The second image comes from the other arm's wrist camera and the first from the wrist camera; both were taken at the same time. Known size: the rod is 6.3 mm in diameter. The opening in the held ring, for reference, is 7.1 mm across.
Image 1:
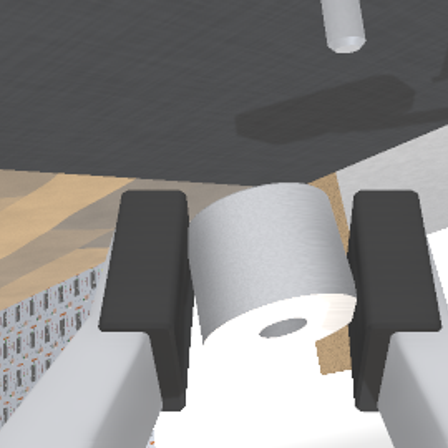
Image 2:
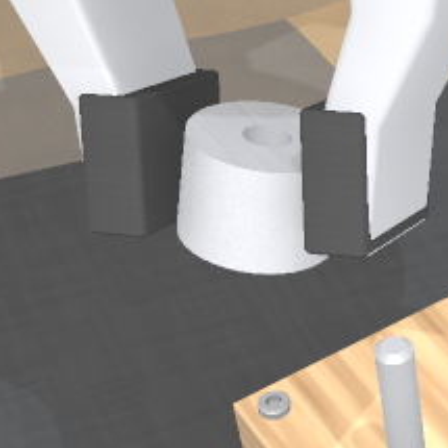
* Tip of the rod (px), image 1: [347, 49]
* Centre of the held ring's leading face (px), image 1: [257, 219]
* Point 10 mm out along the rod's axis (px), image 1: [357, 109]
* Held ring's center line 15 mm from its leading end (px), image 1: [281, 318]
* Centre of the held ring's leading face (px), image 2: [256, 235]
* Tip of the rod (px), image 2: [393, 345]
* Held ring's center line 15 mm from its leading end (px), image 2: [266, 144]
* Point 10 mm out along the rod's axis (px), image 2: [387, 300]
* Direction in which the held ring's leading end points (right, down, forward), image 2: [-0.19, 0.85, 0.49]
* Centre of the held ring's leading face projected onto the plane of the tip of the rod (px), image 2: [278, 348]
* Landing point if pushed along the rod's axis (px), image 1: [243, 69]
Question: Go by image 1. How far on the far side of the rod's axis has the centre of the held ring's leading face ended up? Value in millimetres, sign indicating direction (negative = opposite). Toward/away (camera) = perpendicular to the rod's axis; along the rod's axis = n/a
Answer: +4
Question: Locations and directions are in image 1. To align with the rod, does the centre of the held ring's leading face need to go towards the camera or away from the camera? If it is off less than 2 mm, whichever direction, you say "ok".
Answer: Towards
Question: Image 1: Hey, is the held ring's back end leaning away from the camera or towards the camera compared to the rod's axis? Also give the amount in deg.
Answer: Towards, 17°
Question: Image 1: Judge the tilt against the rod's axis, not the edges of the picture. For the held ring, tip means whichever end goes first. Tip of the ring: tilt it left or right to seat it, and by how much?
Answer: Right by 9°
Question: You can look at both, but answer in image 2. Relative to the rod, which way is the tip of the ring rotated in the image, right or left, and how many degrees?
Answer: Left, 15 degrees
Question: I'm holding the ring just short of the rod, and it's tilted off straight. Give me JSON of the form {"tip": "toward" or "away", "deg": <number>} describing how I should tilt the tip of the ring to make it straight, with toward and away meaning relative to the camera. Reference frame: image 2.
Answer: {"tip": "away", "deg": 12}
